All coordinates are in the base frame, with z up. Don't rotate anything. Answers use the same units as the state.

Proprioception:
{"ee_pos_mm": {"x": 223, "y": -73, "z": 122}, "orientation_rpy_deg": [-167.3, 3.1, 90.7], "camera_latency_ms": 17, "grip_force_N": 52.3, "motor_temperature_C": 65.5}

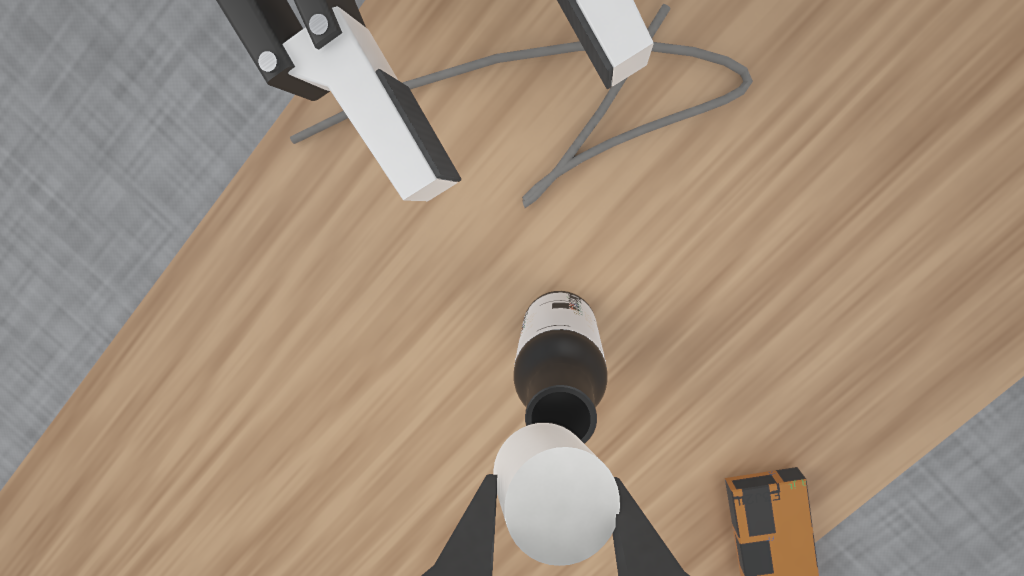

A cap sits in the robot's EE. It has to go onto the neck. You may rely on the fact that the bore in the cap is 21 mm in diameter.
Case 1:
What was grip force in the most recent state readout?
52.3 N
